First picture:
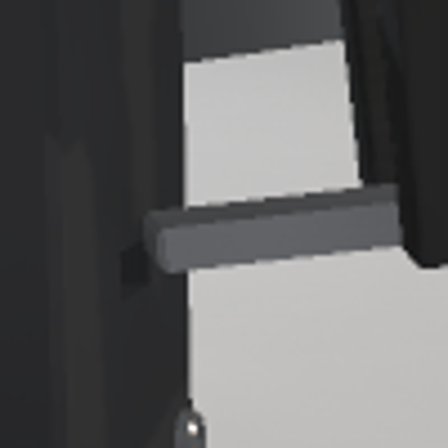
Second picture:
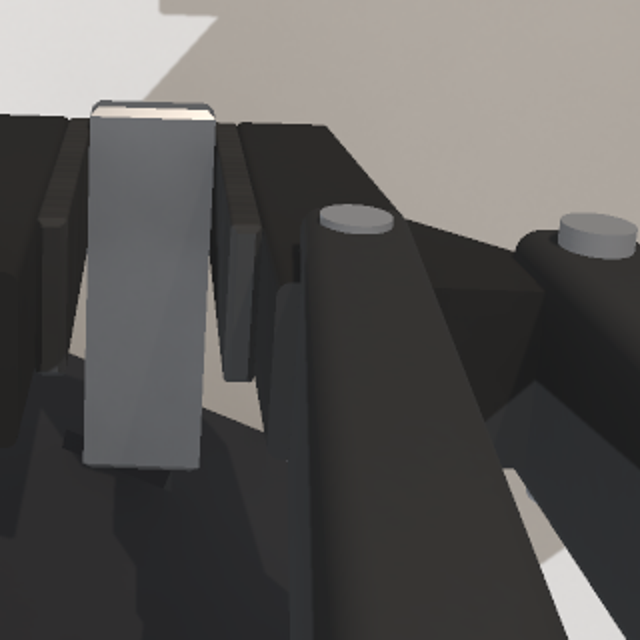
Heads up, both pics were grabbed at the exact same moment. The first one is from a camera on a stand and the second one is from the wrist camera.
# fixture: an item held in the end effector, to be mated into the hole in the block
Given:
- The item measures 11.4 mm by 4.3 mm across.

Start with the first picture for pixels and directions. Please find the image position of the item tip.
x=150, y=243

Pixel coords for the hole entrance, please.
x=135, y=268

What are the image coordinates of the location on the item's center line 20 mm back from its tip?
x=359, y=218

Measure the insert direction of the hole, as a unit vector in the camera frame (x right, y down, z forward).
[-0.92, 0.00, 0.39]

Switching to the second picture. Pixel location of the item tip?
x=141, y=461

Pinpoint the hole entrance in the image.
x=117, y=459

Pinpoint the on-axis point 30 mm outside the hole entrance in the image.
x=232, y=198

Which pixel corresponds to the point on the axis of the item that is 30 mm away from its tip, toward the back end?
x=150, y=175

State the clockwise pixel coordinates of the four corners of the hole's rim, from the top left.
x=66, y=429, x=170, y=471, x=170, y=491, x=62, y=447

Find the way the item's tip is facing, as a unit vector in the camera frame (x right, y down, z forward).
[-0.03, 0.96, 0.26]

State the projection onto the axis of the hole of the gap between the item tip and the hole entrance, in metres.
0.0020 m

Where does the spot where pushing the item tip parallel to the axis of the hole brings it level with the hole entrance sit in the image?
x=133, y=478

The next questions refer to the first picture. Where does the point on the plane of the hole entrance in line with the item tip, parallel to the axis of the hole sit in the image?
x=129, y=242

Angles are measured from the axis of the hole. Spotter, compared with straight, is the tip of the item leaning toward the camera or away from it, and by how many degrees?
Toward the camera, 20°

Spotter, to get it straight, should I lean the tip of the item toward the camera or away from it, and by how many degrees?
Away from the camera, 20°

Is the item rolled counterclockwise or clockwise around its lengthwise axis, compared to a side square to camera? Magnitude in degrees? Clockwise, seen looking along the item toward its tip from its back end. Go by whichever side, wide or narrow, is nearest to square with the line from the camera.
Counterclockwise, 9°

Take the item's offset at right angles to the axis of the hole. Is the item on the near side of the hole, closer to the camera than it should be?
Yes

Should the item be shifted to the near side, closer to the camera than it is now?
No

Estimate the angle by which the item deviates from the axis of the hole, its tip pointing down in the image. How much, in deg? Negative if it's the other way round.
+8

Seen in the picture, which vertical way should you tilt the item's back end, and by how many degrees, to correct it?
Down, 8°

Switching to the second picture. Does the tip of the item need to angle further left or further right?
Further left

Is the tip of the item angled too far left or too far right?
Too far right

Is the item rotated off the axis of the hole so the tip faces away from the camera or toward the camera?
Away
